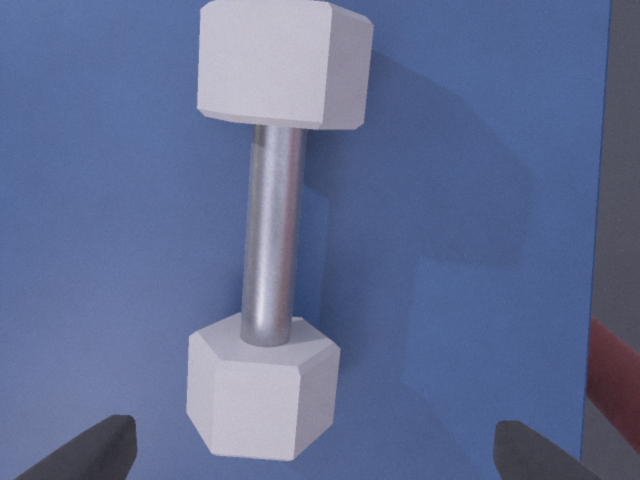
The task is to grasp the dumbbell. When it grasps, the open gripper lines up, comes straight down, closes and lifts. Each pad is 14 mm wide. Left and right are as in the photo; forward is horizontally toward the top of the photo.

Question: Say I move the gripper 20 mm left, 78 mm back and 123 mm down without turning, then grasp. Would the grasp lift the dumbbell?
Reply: No

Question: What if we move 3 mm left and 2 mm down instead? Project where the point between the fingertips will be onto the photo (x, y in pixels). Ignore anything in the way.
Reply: (304, 435)

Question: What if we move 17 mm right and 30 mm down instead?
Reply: (371, 384)

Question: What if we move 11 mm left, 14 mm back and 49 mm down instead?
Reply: (285, 394)

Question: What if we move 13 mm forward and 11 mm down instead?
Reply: (315, 375)
